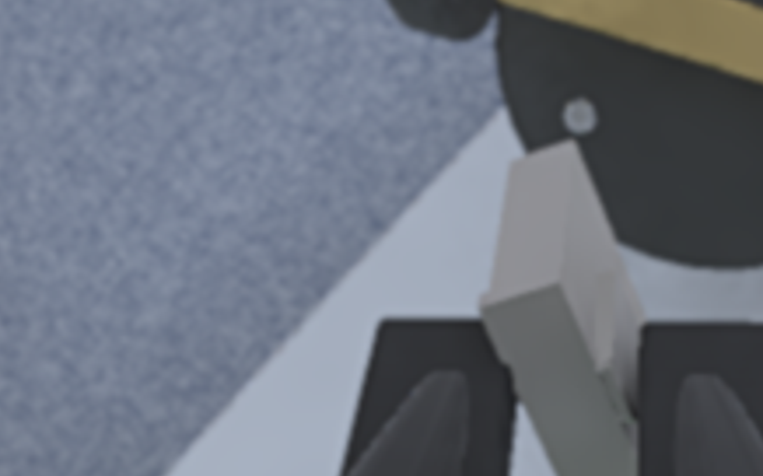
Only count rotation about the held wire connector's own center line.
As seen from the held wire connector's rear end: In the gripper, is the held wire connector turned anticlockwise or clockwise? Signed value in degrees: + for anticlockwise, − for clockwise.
20.7
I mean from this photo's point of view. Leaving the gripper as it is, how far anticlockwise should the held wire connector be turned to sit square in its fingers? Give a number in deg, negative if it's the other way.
-20.7
